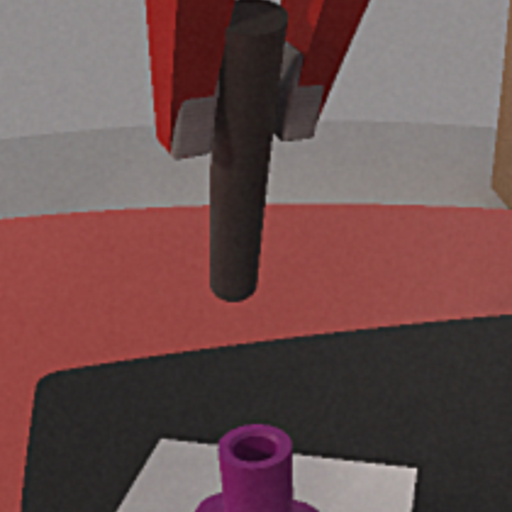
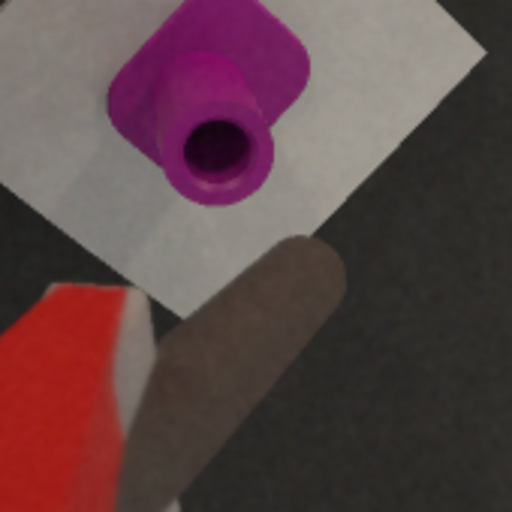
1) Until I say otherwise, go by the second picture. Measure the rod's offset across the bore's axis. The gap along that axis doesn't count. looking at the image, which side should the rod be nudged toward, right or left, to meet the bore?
left

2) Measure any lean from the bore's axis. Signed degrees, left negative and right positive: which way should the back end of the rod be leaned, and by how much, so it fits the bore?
+25°

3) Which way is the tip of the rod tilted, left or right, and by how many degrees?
Right, 25 degrees

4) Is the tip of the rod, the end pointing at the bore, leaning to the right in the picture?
Yes

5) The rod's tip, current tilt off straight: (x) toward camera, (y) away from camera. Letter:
y
